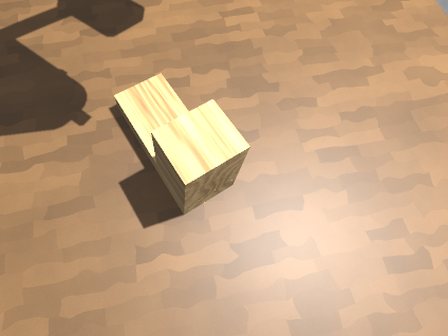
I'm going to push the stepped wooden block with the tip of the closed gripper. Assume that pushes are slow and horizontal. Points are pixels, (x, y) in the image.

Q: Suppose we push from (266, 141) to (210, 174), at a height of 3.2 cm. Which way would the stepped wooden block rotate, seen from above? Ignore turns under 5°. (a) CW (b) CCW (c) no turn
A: a
